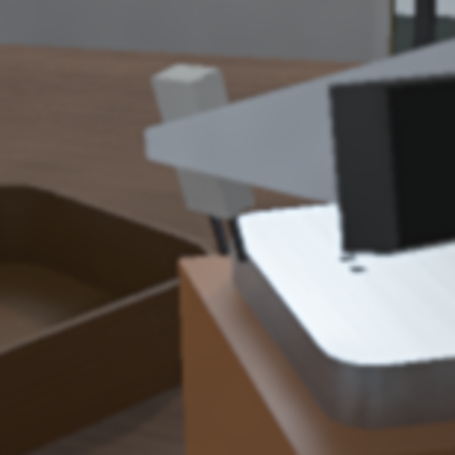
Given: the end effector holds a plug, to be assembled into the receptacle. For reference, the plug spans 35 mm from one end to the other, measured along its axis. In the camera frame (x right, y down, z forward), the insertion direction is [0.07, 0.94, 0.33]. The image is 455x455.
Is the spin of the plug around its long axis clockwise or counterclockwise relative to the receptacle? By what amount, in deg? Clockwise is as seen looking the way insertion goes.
Can't tell exactly from this view: probably between 17.0° counterclockwise and 54.0° counterclockwise. A closer look or another angle would help.

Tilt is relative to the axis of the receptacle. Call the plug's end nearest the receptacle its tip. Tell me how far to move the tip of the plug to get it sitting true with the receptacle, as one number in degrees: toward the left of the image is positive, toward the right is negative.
12.4°

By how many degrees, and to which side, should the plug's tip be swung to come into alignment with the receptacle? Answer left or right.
12.4 degrees, left

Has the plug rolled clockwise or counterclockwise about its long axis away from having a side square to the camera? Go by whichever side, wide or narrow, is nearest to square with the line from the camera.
Counterclockwise

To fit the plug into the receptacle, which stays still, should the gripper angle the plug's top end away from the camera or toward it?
Angle the top end 4.0 degrees away from the camera.

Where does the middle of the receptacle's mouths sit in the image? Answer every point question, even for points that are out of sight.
(352,264)

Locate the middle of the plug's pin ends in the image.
(234,258)

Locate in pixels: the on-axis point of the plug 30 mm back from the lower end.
(192,101)

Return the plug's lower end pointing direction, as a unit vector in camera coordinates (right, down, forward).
[0.30, 0.89, 0.34]

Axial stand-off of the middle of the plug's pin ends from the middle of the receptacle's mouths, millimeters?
2 mm

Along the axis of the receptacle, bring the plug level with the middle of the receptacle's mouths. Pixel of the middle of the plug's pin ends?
(234,267)

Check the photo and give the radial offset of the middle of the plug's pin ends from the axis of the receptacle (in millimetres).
20 mm
